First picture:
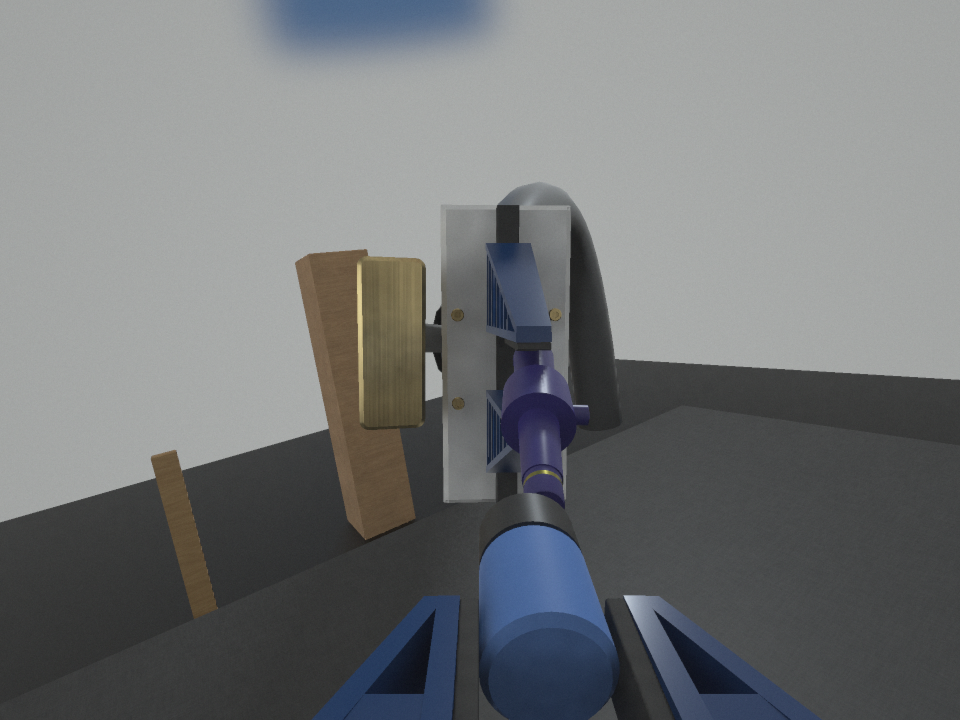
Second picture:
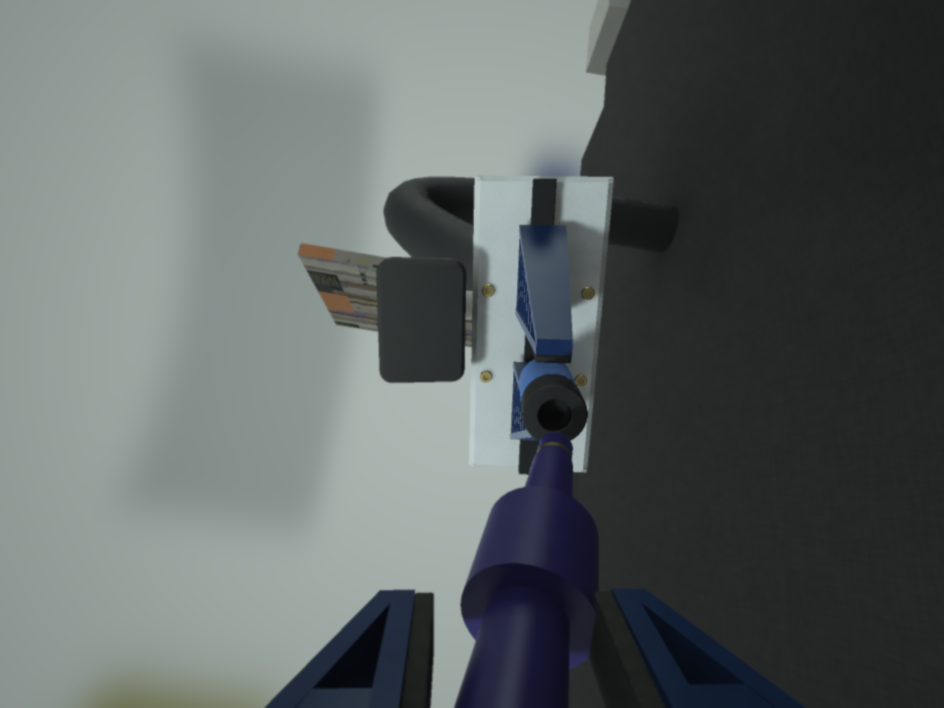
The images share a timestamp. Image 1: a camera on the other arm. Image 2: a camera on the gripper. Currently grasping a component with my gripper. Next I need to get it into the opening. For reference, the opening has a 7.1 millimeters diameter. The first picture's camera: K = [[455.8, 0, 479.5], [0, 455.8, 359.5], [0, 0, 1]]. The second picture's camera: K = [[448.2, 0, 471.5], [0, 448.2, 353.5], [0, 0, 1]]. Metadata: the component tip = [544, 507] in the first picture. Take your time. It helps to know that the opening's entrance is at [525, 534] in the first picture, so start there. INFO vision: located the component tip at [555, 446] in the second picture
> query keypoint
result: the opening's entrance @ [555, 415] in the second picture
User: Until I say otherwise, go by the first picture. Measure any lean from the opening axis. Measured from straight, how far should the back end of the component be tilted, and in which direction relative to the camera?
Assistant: 9°, away from the camera
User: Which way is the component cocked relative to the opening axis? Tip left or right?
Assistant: left
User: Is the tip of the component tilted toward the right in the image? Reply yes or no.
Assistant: no
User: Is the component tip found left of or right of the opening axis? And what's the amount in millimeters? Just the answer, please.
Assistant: right, 3.7 mm
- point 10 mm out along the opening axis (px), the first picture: [520, 499]
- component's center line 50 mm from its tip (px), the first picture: [534, 378]
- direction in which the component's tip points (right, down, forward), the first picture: [-0.08, 0.38, -0.92]
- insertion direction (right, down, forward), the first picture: [0.00, 0.21, -0.98]
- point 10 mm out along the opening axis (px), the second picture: [560, 435]
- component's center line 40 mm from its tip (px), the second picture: [527, 618]
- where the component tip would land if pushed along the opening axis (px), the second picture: [552, 431]
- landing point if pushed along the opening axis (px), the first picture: [551, 532]
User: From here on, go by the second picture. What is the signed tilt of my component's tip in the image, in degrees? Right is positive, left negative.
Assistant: 11°
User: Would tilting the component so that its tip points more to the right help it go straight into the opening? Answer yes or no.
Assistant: no
